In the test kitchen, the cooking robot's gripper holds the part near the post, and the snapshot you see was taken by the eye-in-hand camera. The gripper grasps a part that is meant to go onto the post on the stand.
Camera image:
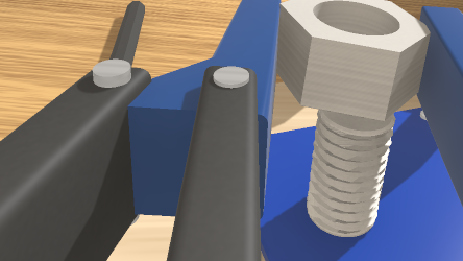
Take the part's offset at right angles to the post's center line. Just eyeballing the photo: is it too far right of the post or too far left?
It's too far left.
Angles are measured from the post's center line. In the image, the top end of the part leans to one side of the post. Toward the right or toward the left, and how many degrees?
Toward the right, 3°
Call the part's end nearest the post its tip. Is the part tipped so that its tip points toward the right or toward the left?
Its tip points toward the left.
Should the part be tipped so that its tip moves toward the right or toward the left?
Its tip should move toward the right.
